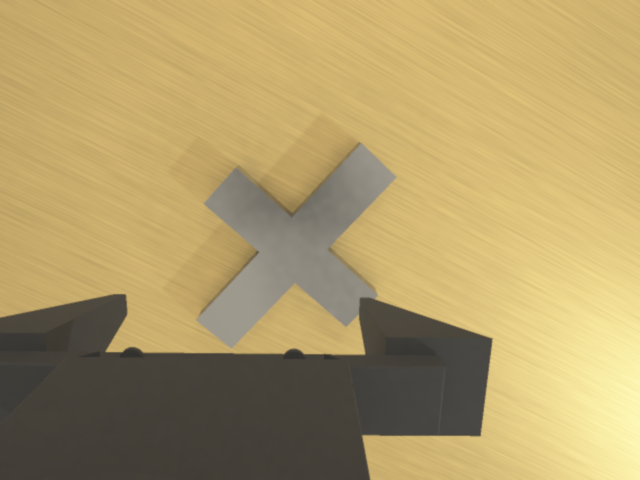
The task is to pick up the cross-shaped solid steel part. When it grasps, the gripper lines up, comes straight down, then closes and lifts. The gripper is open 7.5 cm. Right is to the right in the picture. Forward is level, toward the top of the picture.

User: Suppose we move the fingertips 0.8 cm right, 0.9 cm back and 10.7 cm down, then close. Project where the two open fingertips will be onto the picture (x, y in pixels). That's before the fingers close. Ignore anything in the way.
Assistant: (212, 245) and (351, 247)

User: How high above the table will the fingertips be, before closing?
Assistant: 0.7 cm

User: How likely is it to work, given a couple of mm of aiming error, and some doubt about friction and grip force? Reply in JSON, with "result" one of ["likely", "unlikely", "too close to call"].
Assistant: {"result": "likely"}
